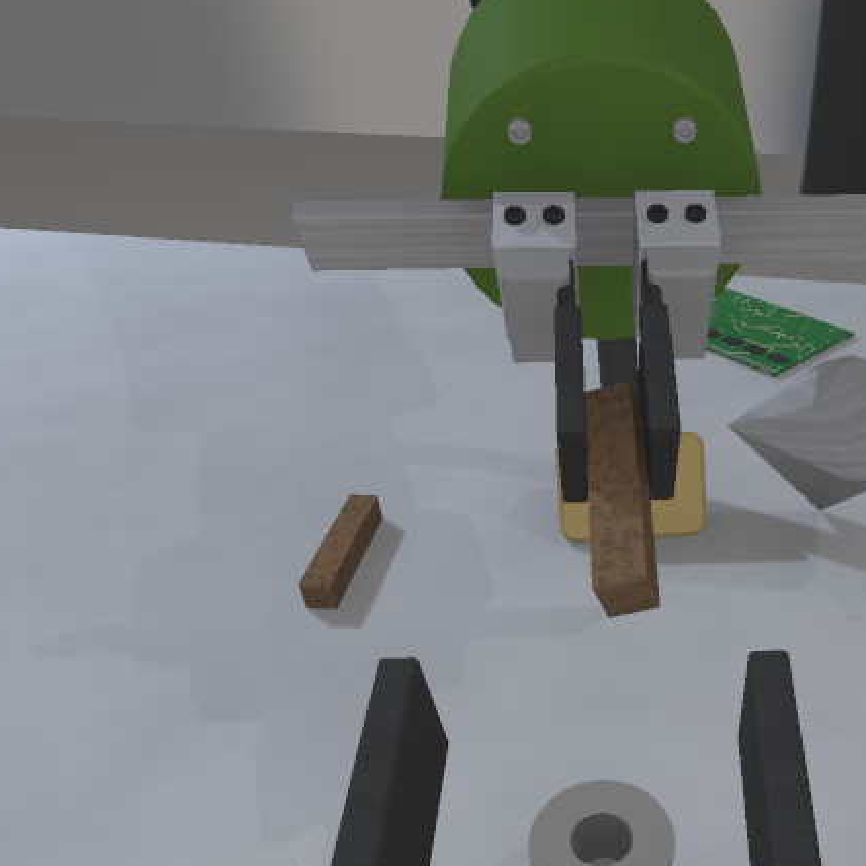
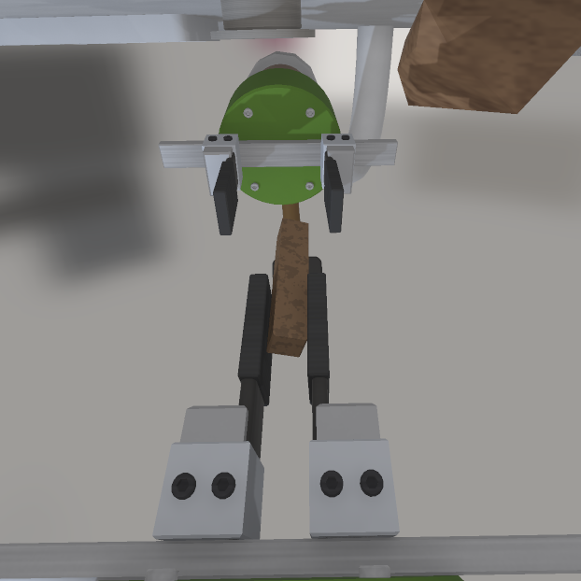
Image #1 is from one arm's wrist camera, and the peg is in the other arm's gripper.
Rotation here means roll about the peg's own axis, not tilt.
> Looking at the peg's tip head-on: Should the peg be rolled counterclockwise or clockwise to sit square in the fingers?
Clockwise
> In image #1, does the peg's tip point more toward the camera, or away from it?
Toward
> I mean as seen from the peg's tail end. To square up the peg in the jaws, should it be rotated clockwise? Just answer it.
No
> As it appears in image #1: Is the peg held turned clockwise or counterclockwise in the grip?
Counterclockwise
